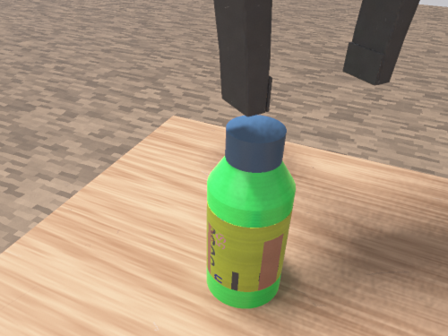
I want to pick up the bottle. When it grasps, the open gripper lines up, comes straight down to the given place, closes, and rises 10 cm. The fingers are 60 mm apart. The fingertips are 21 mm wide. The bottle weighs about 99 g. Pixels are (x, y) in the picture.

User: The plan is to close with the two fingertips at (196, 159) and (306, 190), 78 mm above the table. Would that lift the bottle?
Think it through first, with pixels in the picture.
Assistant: Way in: clear.
The fingers overlap it by 27 mm from their tips.
Width at the pads: 38 mm
Once gripped, the pads press on it about 30° from head-on.
Weight: about 99 g
Center of mass: (247, 223), 1 mm horizontally from the middle of where it's gripped
The pads can hold that.
Answer: Yes.
